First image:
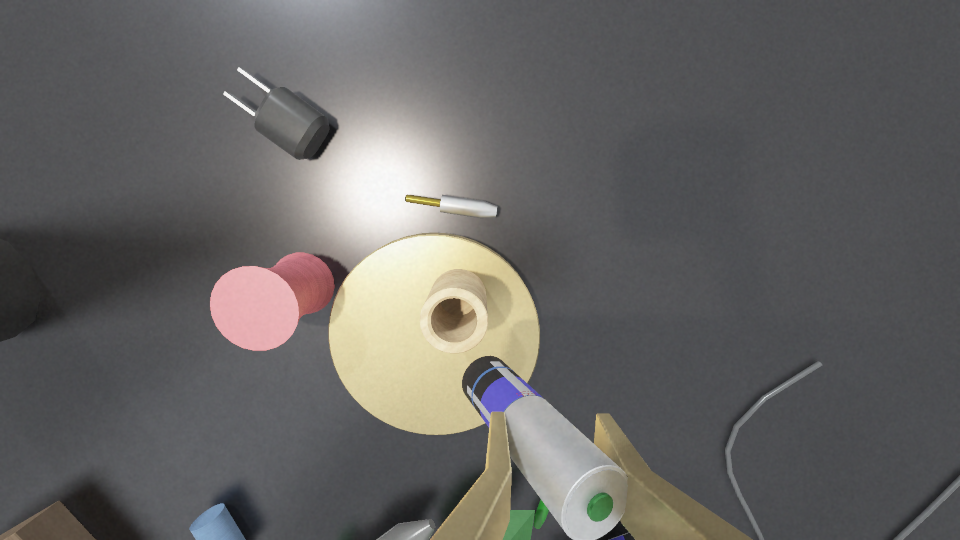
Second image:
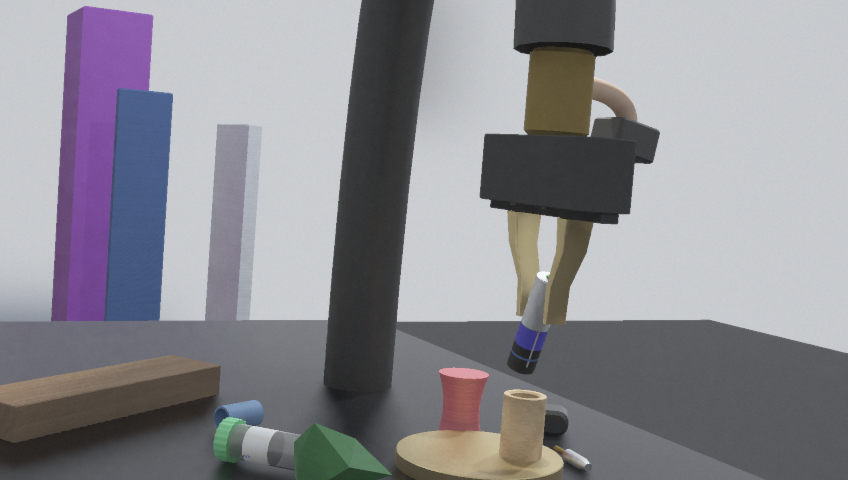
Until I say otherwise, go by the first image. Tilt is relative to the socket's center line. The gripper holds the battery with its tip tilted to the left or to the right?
The tip is tilted to the left.
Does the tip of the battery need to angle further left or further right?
Further right
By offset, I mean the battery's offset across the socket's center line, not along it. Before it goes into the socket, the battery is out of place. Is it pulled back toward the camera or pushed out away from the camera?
Pushed out
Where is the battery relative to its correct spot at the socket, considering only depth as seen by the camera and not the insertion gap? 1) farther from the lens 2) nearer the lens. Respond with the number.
1
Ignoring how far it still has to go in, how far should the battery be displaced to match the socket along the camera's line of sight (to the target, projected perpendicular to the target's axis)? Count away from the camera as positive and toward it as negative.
-14 mm
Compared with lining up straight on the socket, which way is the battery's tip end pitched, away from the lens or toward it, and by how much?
Away from the lens, 2°
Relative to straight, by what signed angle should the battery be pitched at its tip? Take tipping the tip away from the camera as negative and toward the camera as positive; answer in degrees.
+2°
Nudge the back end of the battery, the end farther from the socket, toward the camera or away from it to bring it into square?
Away from it
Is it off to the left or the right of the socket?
right
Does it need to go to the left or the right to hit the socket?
left
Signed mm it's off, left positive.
-13 mm
